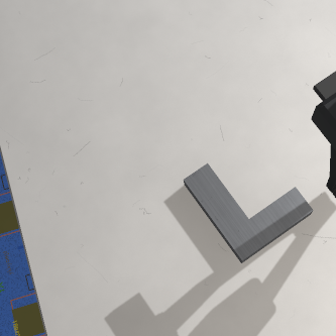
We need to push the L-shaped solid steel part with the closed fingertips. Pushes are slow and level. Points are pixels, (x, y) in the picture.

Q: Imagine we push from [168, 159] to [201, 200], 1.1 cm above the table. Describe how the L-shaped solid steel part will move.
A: It slides, and turns counterclockwise by about 10° (seen from above).

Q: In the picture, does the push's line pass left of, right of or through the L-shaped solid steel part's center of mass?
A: Left of it
